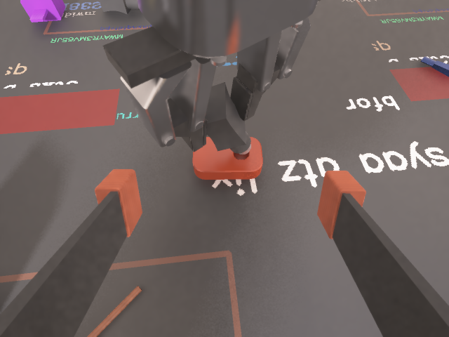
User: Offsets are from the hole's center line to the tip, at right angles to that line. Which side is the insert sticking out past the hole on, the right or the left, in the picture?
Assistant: right

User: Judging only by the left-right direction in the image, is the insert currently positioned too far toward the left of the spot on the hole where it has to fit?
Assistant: No

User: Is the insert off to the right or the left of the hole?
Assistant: It's off to the right.

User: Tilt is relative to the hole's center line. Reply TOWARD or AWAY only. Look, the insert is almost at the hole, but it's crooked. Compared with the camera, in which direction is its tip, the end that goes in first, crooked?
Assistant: AWAY

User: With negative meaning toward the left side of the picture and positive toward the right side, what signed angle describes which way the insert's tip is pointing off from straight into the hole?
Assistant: +23°
